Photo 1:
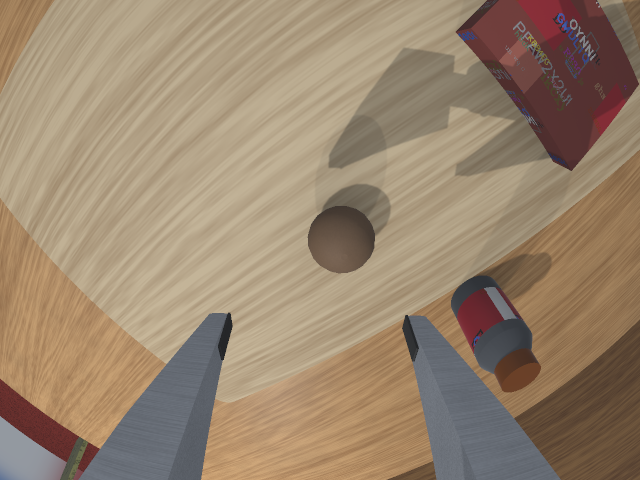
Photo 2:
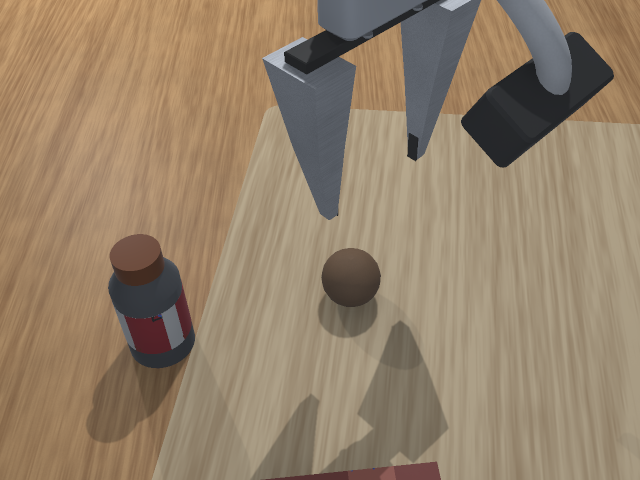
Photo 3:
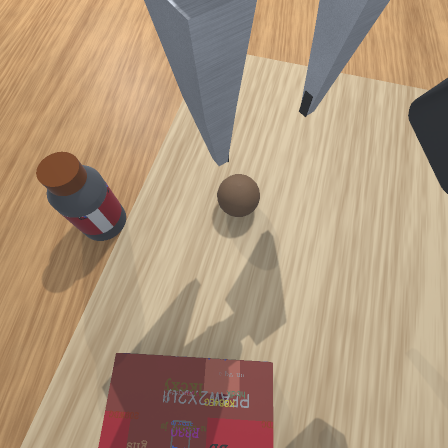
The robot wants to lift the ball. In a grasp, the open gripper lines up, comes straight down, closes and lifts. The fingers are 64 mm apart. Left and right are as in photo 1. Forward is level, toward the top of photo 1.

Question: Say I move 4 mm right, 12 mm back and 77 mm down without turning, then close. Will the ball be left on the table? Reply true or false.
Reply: false

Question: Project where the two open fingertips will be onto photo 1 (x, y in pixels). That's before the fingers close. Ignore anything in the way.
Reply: (268, 244) and (377, 247)

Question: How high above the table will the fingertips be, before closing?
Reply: 15 mm
